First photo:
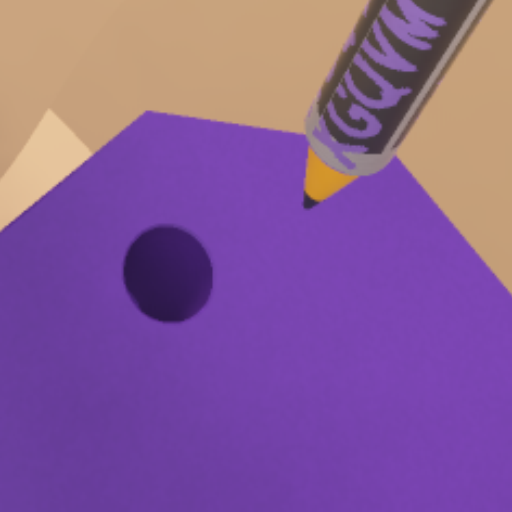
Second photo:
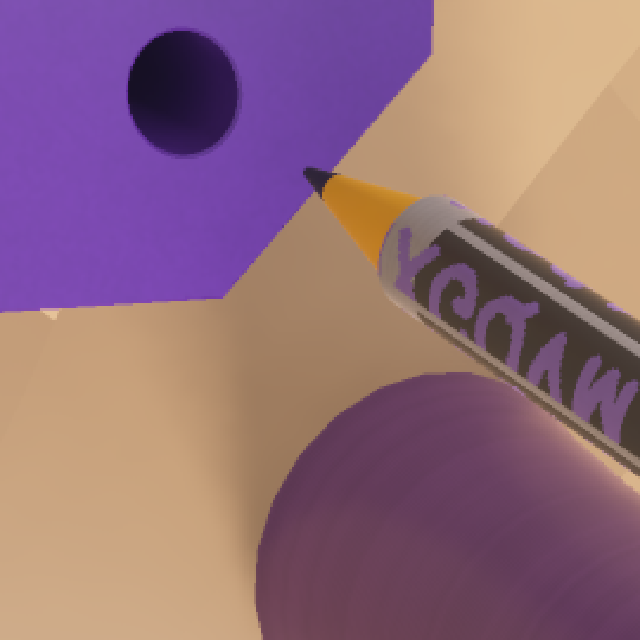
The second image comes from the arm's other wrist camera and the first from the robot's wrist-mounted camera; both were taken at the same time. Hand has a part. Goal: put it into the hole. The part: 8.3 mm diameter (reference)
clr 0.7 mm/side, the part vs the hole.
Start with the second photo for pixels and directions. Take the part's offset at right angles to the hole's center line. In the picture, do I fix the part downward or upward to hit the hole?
Fix it upward in the picture.
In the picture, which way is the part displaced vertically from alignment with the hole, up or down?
Down
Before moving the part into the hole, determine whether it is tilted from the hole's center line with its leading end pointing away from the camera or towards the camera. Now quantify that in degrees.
towards, 11°
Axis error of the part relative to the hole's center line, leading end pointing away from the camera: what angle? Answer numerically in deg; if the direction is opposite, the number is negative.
-11
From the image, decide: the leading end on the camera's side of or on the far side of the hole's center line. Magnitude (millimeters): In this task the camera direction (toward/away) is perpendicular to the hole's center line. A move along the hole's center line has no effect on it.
camera's side, 3.3 mm
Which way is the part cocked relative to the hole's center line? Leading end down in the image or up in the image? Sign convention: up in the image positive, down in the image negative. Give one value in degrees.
6
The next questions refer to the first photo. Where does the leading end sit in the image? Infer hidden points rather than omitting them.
(307, 205)
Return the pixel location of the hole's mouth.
(169, 273)
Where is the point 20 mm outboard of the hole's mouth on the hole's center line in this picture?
(241, 221)
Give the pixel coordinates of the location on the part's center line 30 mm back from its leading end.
(408, 35)
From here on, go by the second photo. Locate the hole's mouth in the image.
(185, 94)
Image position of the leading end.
(308, 172)
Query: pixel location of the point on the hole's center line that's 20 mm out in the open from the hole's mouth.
(303, 148)
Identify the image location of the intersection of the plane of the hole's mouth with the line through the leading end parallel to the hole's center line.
(144, 94)
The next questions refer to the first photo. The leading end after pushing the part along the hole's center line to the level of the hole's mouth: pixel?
(202, 277)
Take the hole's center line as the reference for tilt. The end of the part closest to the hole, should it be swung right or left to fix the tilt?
It should be swung left.
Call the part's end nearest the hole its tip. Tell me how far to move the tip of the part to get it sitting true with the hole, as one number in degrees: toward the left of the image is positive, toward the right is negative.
7°
